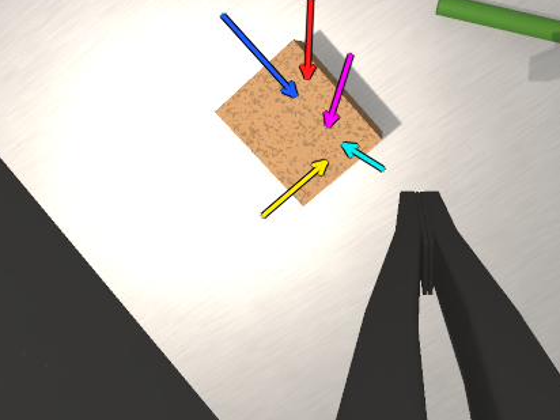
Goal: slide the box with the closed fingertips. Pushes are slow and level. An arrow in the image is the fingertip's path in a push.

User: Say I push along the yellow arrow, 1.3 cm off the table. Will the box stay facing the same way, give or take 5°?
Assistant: No
